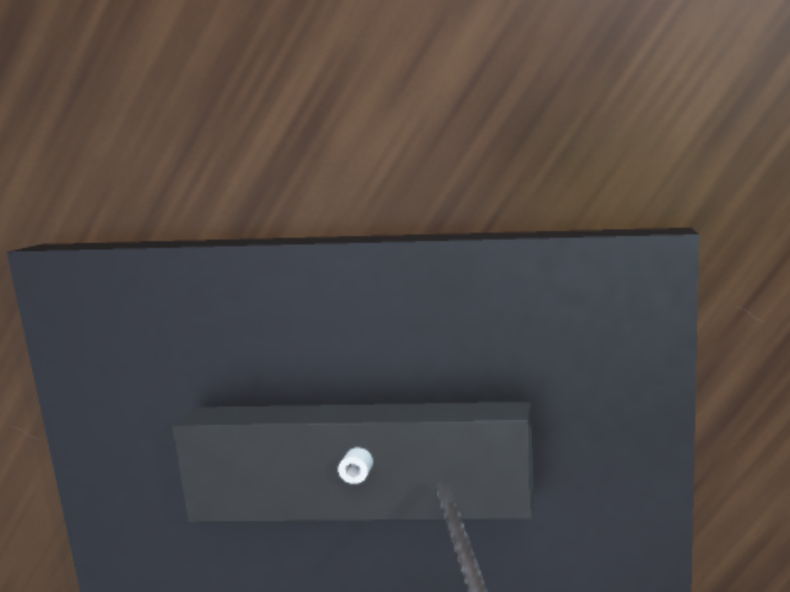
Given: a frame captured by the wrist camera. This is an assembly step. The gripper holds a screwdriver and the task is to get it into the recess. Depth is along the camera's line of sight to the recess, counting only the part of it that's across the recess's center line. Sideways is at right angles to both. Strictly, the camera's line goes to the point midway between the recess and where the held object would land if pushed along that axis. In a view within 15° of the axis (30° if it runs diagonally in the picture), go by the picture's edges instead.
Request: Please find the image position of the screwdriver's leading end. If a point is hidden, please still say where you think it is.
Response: (442, 486)

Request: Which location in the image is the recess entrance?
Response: (352, 470)

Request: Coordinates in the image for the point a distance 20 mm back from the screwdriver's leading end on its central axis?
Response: (457, 532)

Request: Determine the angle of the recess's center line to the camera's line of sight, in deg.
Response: 32

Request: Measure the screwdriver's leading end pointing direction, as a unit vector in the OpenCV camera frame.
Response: [-0.32, -0.32, 0.89]

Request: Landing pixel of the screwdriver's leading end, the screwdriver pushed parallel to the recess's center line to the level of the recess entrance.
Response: (443, 483)

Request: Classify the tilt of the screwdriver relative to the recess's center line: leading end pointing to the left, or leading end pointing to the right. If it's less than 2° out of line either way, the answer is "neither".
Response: Left

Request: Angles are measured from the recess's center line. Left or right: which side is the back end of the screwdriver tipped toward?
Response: Right

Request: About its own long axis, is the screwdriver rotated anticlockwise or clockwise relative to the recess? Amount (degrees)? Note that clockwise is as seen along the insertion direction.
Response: Can't tell exactly from this view: somewhere between 10° clockwise and 22° anticlockwise. I'd look again from closer, or from another side.

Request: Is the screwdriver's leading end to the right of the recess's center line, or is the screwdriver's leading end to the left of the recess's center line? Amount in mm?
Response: 23 mm right

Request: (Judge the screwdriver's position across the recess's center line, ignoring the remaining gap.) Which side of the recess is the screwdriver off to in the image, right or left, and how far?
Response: Right, 23 mm
